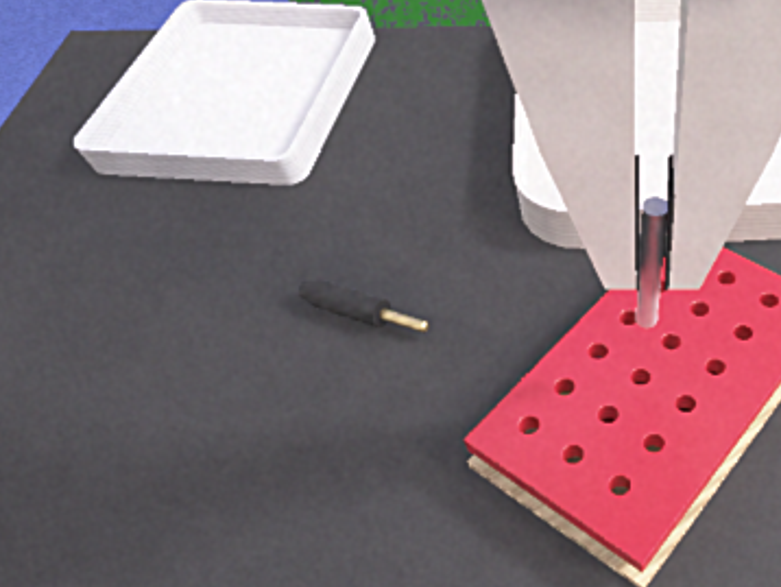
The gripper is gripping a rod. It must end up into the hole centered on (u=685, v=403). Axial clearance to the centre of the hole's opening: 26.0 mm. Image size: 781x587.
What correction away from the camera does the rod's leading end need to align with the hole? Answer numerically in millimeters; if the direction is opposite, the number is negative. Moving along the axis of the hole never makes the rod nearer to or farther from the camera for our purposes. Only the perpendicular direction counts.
-10
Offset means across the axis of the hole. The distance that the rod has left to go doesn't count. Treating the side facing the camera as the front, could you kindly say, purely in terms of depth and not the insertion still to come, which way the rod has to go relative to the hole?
Toward the front
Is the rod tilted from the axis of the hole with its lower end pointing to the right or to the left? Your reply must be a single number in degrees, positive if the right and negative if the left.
-2
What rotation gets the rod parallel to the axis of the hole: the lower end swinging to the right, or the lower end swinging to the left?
right
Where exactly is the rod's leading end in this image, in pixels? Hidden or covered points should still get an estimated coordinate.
[646, 319]
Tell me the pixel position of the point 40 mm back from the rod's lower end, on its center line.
[655, 210]
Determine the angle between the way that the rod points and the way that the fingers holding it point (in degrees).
3 deg
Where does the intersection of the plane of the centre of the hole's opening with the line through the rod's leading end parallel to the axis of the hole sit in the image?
[645, 372]
